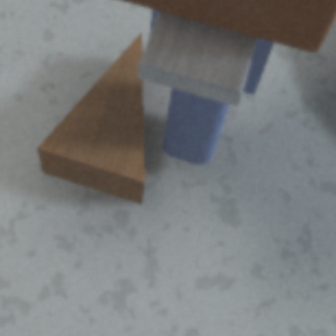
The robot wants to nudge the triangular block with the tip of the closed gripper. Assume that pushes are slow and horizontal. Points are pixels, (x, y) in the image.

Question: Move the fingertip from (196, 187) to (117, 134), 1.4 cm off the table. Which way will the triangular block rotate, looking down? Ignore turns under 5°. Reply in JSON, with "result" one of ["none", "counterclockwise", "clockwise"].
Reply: {"result": "clockwise"}
